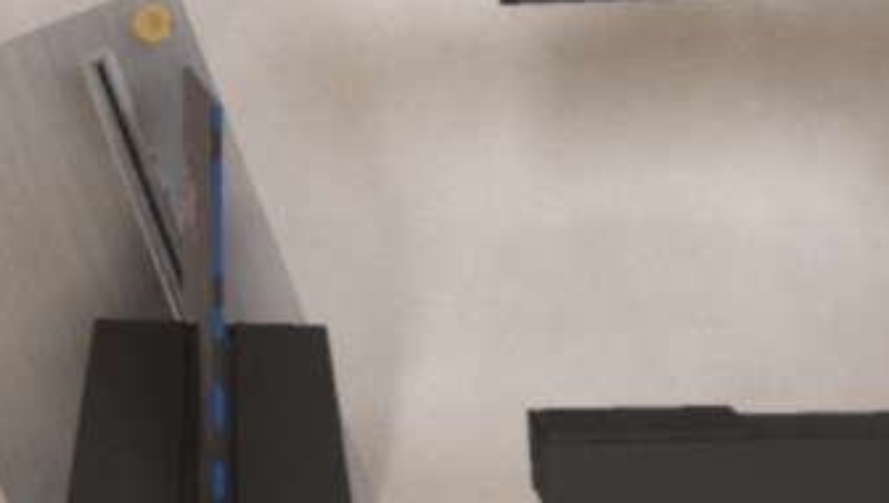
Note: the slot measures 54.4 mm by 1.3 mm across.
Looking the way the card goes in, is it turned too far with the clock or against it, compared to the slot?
With it

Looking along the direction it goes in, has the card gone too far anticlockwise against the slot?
No

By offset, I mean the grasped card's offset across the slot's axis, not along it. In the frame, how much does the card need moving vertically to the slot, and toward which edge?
2 mm, toward the top edge

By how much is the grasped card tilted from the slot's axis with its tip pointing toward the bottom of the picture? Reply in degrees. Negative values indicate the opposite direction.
-2
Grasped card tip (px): [185, 258]
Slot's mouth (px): [167, 243]
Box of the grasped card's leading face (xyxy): [182, 75, 188, 444]
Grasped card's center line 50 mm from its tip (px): [200, 335]
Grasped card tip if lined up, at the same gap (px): [167, 244]
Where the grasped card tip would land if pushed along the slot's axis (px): [185, 256]
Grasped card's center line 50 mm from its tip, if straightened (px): [196, 317]
